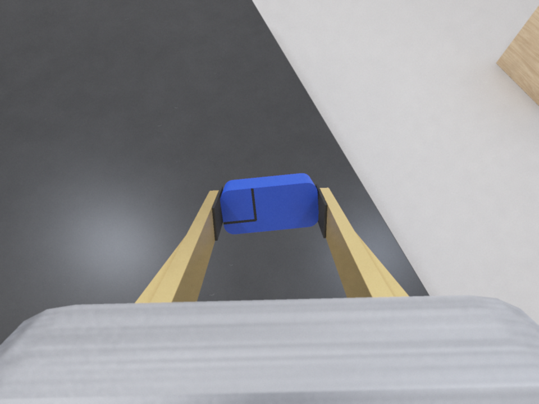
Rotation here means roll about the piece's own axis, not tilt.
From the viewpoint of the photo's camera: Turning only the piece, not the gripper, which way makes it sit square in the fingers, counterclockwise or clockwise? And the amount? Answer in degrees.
Clockwise, 4°
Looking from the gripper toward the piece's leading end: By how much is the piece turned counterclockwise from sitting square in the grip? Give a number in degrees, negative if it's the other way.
+4
